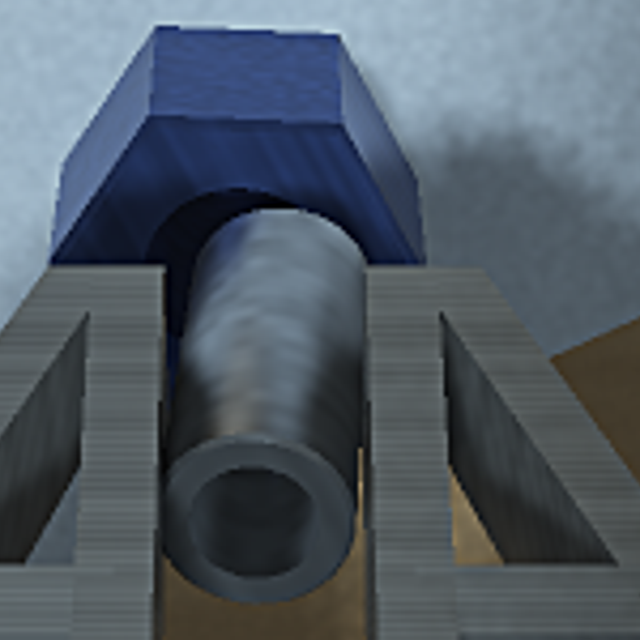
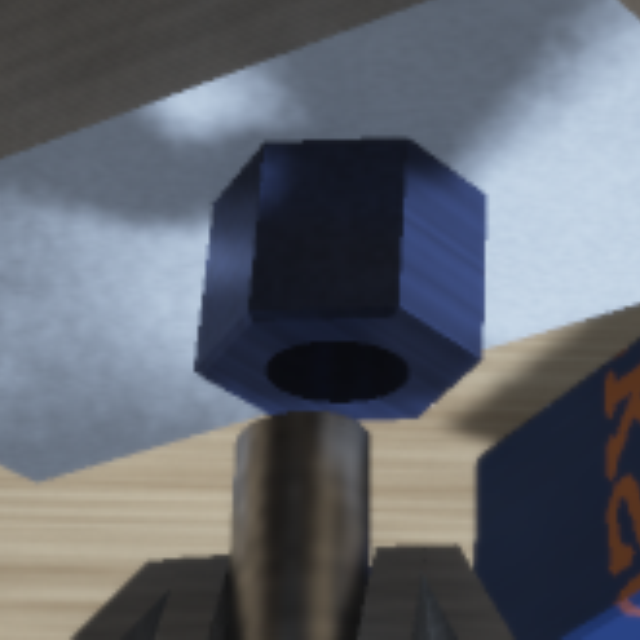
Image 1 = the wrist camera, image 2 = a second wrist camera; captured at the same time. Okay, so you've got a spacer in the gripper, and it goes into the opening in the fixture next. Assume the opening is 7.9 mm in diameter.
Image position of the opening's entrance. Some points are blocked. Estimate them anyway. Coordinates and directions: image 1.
(238, 275)
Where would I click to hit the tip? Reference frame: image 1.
(282, 287)
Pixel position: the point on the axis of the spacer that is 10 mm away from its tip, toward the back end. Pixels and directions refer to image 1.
(266, 419)
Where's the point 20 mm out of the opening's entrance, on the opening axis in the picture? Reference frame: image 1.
(233, 521)
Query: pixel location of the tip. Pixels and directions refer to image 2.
(303, 443)
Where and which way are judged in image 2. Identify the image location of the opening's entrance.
(337, 372)
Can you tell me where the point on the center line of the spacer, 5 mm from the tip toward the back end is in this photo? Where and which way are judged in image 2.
(300, 535)
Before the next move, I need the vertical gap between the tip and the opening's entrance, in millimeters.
3.3
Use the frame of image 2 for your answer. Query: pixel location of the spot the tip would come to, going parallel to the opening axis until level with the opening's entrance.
(308, 382)
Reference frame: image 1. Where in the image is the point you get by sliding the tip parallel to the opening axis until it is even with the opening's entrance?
(281, 251)
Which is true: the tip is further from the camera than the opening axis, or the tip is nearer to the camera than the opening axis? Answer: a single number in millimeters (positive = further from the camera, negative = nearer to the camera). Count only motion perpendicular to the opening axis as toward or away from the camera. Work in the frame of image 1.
-1.1
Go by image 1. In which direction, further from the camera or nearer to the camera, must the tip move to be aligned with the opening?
further
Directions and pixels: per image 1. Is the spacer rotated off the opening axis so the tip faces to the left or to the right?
right
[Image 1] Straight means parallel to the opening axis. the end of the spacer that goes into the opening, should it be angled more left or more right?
left
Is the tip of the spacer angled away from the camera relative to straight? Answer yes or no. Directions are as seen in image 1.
no
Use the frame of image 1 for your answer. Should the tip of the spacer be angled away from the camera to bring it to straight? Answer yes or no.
yes
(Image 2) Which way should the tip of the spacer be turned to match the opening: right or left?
Right
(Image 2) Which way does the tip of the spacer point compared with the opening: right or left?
Left
